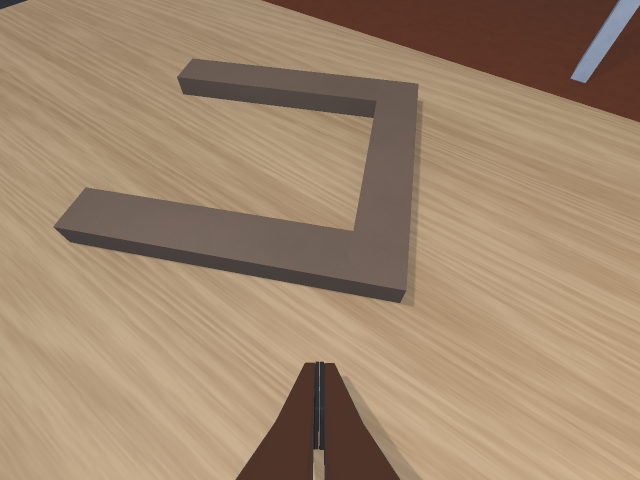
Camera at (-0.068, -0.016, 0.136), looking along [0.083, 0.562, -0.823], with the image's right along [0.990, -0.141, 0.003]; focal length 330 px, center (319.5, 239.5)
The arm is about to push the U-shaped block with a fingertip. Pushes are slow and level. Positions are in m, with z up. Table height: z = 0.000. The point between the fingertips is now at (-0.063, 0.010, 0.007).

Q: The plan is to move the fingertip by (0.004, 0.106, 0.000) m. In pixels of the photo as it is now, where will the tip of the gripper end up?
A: (299, 175)

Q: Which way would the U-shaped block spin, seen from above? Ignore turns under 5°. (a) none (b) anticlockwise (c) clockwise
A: a
